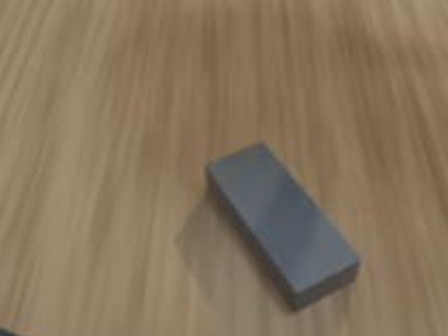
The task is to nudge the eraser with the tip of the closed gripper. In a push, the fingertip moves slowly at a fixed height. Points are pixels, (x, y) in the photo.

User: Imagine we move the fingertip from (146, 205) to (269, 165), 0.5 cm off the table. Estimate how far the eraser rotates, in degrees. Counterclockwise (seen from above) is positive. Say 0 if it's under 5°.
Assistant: -40
